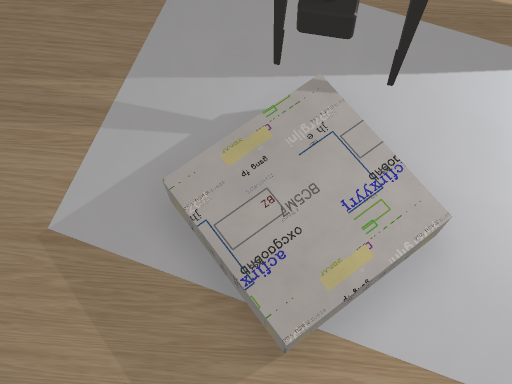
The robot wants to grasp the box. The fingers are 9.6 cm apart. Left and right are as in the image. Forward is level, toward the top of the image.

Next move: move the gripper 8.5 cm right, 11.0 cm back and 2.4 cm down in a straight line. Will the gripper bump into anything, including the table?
Yes
